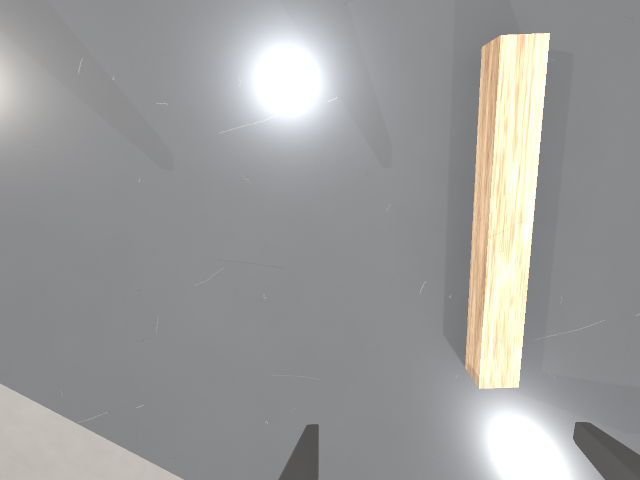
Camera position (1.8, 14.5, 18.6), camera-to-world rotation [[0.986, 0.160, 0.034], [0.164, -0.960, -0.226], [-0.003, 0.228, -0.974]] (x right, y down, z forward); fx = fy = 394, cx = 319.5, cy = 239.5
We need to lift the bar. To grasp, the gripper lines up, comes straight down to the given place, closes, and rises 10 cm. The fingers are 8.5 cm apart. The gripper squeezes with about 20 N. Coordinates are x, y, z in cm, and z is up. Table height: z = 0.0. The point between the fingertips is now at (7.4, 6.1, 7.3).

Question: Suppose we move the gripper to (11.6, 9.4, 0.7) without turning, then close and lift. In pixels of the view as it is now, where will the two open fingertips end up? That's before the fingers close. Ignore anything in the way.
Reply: (416, 290) and (593, 288)

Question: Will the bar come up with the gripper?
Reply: Yes

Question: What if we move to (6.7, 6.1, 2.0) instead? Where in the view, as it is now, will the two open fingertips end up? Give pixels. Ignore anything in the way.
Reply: (304, 350) and (488, 348)
